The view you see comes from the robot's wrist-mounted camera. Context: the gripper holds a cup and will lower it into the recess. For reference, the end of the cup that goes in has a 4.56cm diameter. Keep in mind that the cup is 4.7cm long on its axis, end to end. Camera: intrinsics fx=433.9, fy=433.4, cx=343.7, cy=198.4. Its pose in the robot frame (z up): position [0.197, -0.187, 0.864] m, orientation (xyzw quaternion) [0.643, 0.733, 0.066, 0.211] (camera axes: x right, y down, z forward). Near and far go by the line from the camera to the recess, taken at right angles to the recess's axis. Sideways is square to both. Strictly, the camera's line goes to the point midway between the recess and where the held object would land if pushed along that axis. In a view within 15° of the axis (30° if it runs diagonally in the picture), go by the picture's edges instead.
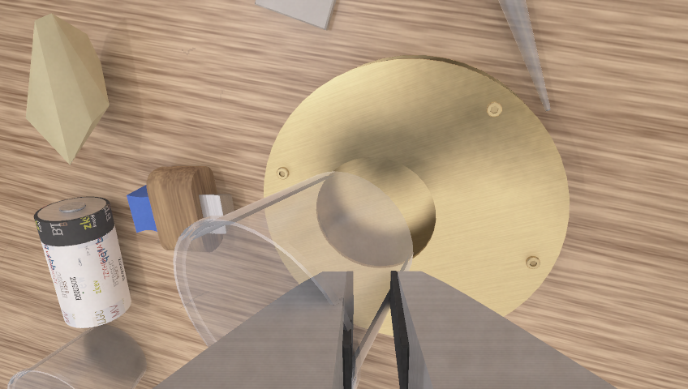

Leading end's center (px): (349, 235)
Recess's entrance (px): (374, 215)
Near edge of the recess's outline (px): (397, 162)
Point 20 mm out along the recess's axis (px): (365, 237)
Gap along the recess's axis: 34.0 mm
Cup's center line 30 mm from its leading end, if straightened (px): (325, 284)
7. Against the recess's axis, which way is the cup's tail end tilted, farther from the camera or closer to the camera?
Farther
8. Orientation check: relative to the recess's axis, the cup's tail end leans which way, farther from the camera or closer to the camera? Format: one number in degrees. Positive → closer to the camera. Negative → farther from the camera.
-12
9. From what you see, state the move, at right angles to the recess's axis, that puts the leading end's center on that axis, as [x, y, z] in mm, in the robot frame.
[7.1, 3.6, 0.0]
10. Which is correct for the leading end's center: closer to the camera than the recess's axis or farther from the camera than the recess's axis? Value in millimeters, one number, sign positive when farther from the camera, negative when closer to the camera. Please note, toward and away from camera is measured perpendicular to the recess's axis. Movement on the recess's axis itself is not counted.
-5.9
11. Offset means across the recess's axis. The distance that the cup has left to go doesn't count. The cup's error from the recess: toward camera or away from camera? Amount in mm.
Toward camera, 5.9 mm.
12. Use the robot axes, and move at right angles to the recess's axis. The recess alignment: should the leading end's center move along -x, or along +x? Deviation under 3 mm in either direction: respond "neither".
+x
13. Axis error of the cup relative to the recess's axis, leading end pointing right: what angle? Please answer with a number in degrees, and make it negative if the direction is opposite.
15
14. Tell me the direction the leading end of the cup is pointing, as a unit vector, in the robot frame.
[-0.13, 0.30, -0.94]
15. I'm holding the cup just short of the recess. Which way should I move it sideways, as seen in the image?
Right.
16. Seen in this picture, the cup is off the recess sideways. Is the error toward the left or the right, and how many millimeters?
Toward the left, 5.4 mm
